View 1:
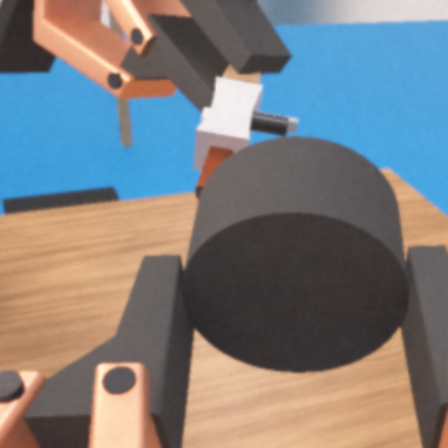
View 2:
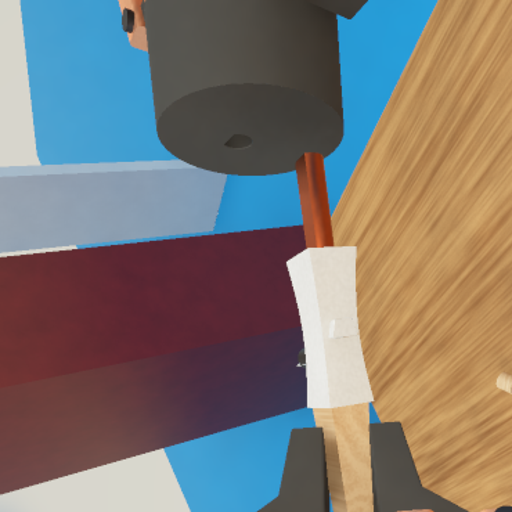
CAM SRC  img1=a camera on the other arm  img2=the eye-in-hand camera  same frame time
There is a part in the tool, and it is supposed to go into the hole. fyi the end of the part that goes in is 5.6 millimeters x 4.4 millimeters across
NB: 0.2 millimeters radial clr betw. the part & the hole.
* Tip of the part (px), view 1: (208, 193)
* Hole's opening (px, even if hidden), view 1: (316, 217)
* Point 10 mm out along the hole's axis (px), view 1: (316, 184)
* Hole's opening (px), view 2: (237, 141)
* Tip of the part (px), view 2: (307, 158)
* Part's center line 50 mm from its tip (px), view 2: (343, 433)
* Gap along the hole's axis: 10.6 mm
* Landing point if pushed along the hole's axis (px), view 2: (303, 94)
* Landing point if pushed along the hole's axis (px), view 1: (202, 228)

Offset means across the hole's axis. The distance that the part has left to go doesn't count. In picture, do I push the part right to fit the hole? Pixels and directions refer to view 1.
Yes

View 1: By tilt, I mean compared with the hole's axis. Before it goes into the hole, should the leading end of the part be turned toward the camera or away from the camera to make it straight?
away

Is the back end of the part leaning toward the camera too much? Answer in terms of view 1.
No

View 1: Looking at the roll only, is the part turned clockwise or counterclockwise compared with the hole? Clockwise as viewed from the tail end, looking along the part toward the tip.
Counterclockwise

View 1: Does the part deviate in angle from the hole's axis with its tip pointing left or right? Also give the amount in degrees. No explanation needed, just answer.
Left, 3°

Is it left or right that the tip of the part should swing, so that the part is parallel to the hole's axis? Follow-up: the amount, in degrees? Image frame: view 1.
Right, 3°

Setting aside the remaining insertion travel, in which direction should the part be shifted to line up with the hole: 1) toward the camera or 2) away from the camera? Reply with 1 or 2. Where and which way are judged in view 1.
1

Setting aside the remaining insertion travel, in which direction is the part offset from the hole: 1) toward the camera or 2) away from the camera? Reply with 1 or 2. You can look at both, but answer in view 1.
2
